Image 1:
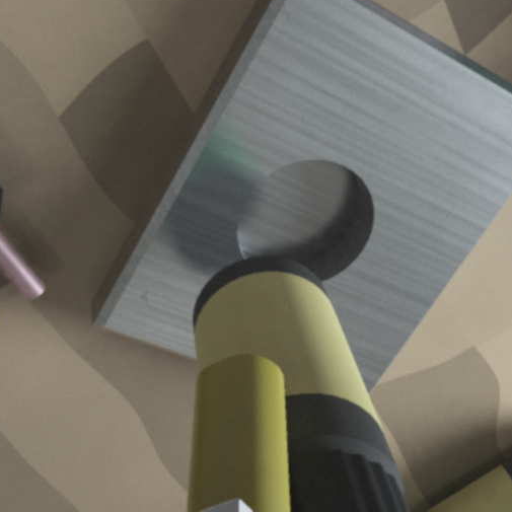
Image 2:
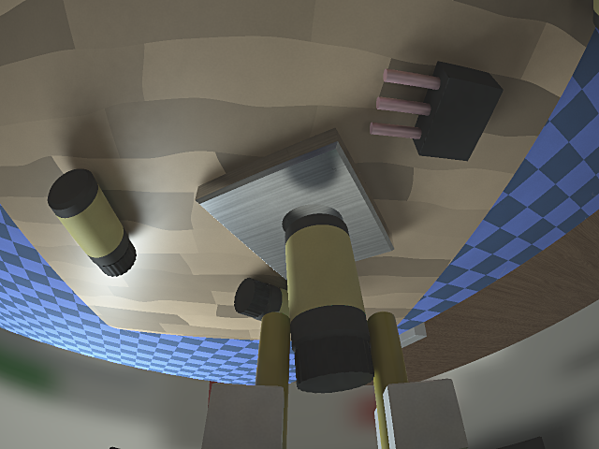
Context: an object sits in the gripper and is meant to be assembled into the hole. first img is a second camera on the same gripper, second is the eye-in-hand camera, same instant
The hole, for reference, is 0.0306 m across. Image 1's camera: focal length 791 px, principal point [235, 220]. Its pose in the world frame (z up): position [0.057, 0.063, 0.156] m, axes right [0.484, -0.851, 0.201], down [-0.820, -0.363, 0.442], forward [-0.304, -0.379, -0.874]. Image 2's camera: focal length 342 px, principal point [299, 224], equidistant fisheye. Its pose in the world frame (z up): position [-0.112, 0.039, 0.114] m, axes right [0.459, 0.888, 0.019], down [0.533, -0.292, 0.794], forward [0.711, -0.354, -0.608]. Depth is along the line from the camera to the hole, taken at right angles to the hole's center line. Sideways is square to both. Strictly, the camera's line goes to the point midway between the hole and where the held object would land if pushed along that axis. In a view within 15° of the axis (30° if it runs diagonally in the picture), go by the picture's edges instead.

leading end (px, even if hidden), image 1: [259, 310]
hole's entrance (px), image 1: [306, 225]
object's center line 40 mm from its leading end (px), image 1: [296, 452]
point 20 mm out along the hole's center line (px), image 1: [335, 271]
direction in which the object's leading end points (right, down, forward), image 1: [-0.11, -0.44, 0.89]
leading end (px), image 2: [316, 231]
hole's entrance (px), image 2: [312, 224]
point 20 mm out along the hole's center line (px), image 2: [314, 258]
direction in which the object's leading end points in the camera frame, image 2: [-0.07, -0.75, 0.66]
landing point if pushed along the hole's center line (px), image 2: [314, 201]
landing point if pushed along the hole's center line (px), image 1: [242, 268]
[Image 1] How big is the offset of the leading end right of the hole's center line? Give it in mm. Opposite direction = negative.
-16.7
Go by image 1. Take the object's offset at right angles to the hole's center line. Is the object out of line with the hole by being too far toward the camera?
No
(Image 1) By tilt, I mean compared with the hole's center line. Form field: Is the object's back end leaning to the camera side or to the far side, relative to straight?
The back end leans 2° to the camera side.
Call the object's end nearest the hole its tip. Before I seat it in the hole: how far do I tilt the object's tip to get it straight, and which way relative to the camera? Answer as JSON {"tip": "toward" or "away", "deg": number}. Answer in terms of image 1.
{"tip": "toward", "deg": 2}
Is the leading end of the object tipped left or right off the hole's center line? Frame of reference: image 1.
right
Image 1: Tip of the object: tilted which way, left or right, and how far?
5° to the right
